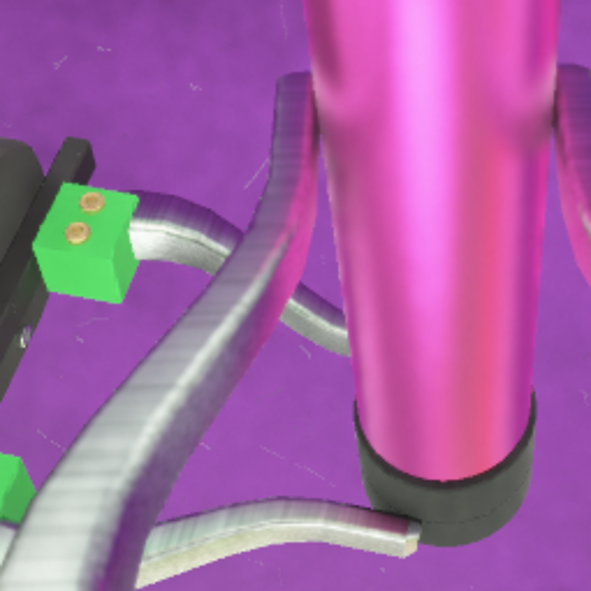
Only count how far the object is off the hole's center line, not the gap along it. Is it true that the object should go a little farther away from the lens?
Yes

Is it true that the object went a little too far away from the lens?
No
